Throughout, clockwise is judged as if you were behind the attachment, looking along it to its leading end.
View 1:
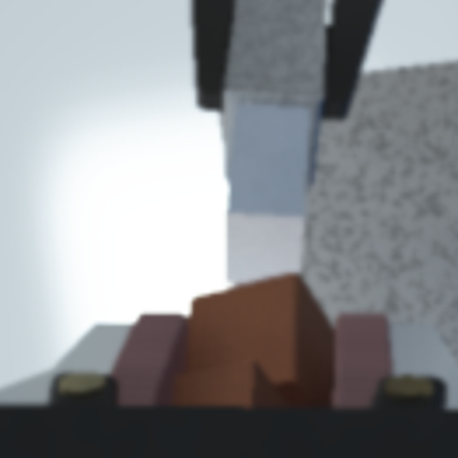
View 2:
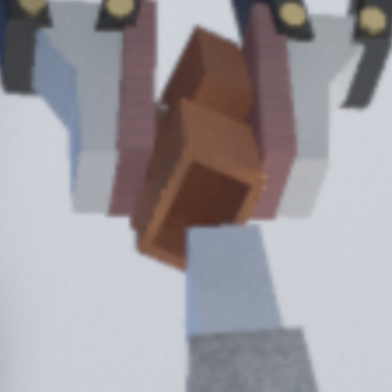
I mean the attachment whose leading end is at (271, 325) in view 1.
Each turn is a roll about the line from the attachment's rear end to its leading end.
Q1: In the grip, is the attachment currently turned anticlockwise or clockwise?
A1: anticlockwise

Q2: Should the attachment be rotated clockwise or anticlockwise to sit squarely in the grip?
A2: clockwise
